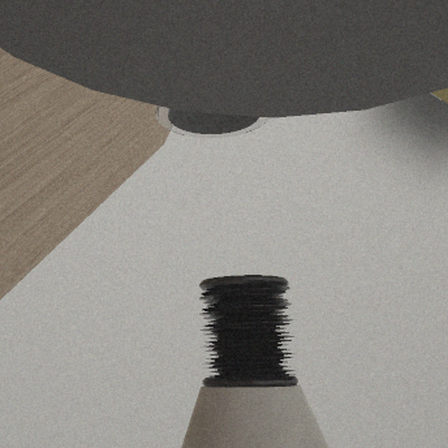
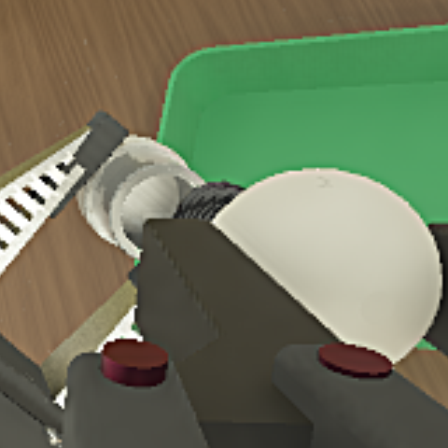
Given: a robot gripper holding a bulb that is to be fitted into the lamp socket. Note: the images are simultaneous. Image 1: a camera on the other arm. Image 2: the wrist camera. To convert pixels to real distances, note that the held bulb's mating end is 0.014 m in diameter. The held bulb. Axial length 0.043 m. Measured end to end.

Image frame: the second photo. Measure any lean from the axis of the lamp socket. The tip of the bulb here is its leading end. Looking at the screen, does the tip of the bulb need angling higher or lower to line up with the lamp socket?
Higher
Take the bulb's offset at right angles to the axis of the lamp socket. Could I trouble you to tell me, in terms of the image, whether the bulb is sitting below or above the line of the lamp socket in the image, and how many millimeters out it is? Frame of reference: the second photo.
Above, 5.3 mm
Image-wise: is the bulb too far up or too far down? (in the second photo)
Too far up
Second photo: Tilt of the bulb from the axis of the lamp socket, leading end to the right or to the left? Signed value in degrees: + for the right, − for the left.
-2
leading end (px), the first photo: (243, 280)
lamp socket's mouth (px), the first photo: (214, 115)
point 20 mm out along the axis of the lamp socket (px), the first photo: (220, 235)
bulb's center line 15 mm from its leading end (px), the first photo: (250, 394)
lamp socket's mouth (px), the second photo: (161, 214)
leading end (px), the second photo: (212, 223)
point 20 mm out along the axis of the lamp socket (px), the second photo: (198, 244)
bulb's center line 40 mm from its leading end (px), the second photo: (361, 299)
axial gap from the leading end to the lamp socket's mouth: 2.58 cm
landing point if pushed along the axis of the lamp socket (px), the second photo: (162, 187)
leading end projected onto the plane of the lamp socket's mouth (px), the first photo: (233, 125)
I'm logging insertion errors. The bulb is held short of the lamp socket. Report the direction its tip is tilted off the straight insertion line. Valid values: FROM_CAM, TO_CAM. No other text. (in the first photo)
TO_CAM
